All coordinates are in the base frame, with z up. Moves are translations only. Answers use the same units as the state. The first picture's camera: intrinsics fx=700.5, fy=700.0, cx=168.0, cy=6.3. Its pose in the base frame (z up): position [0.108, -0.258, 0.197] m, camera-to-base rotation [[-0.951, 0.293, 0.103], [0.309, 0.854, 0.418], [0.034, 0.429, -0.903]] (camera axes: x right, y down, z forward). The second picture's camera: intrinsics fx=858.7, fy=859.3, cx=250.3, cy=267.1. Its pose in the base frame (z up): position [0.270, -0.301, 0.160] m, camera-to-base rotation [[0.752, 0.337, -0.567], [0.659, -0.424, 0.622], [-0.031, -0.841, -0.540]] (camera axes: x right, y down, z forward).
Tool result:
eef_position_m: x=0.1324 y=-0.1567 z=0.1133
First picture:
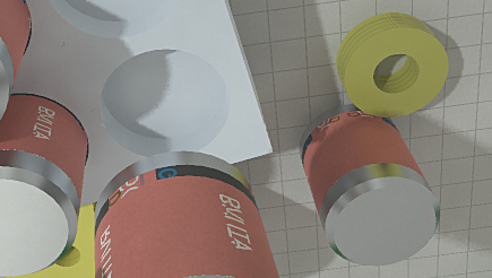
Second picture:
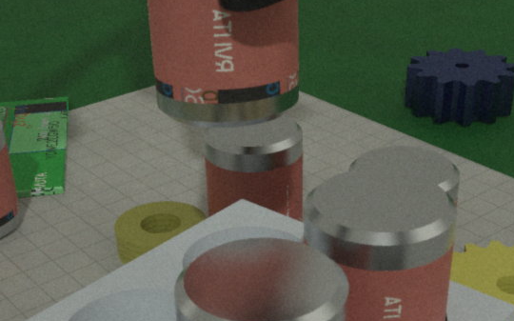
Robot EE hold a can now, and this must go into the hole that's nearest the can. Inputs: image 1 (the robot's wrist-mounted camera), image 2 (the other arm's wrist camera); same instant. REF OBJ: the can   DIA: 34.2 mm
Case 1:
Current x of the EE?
0.1324 m
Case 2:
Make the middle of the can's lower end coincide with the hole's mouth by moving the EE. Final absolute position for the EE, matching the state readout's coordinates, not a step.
x=0.1341 y=-0.1538 z=0.0690
